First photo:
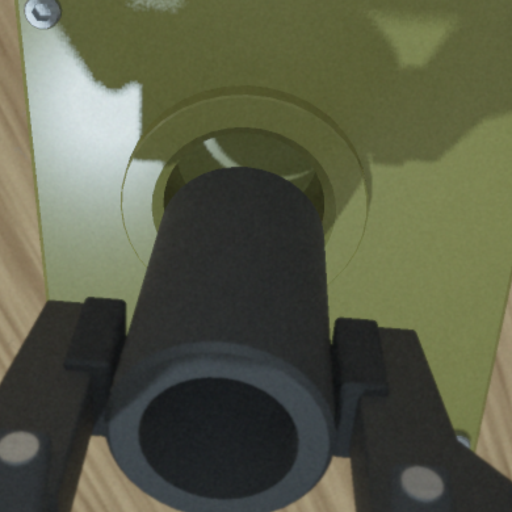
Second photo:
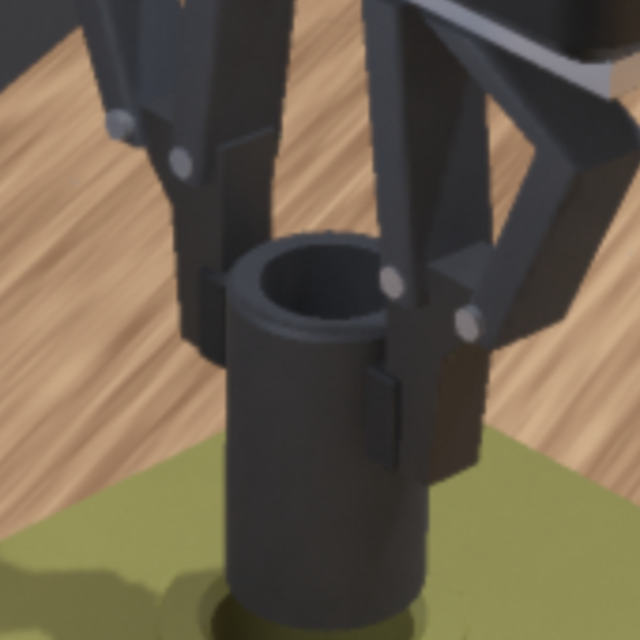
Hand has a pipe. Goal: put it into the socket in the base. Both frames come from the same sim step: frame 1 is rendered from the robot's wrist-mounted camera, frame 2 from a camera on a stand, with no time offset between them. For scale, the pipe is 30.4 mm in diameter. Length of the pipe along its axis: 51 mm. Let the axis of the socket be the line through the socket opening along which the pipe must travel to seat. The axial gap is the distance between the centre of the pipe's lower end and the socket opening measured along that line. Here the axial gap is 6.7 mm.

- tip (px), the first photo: x=241, y=241
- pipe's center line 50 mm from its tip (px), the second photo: x=332, y=288
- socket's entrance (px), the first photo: x=243, y=211

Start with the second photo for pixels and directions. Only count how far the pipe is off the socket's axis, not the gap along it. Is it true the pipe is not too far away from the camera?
No

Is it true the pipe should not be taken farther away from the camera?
Yes

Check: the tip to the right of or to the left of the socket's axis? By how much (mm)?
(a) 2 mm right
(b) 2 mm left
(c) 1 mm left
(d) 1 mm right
a
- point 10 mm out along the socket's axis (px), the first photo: x=241, y=239
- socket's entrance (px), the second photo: x=313, y=614
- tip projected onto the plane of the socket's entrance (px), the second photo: x=325, y=607
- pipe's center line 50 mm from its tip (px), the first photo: x=218, y=434
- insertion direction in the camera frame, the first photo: [0.07, -0.47, 0.88]
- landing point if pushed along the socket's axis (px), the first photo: x=242, y=223

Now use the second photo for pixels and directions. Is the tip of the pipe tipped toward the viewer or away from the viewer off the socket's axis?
away

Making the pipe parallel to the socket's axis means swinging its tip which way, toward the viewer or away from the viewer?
toward
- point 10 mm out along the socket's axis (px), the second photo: x=313, y=559
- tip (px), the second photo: x=325, y=571
